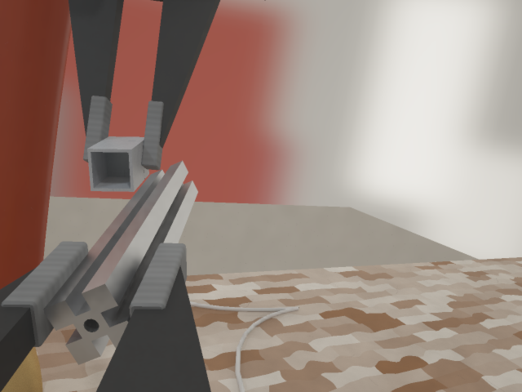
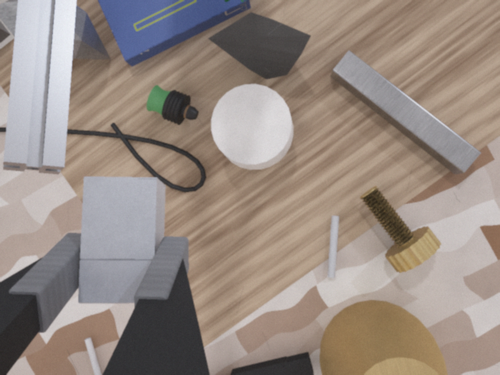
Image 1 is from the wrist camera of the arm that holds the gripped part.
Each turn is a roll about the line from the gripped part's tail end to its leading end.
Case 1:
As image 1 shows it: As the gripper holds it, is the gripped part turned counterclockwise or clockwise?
Counterclockwise
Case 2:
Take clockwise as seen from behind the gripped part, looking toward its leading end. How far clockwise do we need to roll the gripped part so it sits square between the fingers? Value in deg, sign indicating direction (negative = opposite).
25
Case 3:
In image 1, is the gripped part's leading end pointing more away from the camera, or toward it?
Away
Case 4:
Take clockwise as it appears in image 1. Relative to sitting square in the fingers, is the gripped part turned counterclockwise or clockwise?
Counterclockwise
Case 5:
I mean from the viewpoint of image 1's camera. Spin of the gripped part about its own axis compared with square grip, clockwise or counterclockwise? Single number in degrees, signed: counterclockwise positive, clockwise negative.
25
